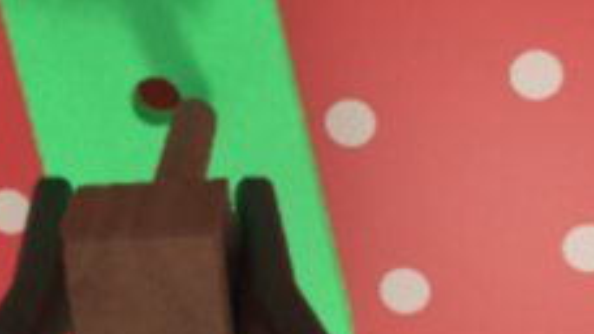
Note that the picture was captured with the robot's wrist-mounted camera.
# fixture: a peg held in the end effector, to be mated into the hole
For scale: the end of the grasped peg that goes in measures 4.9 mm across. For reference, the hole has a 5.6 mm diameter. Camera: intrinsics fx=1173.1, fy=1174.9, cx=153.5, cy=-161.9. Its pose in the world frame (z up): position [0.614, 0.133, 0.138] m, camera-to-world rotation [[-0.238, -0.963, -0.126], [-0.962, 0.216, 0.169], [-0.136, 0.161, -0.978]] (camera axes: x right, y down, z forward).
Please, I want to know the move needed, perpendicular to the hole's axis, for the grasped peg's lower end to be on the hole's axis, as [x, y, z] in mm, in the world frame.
[1.7, 4.3, 0.0]

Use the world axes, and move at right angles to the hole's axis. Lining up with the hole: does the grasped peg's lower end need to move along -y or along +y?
+y

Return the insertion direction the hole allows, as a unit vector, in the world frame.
[0.00, 0.00, -1.00]

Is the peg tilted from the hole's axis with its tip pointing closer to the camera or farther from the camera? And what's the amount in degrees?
0°

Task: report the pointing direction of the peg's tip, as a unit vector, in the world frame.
[0.00, 0.00, -1.00]

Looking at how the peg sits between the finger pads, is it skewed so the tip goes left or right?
right
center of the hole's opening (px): (155, 101)
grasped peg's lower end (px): (195, 119)
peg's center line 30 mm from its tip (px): (157, 265)
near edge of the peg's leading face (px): (201, 98)
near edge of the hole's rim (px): (162, 78)
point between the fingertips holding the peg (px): (154, 230)
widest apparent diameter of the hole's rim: 51 px
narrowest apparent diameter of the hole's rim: 48 px
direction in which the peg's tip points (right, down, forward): [0.14, -0.16, 0.98]
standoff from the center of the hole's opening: 3 mm
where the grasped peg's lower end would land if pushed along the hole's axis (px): (197, 109)
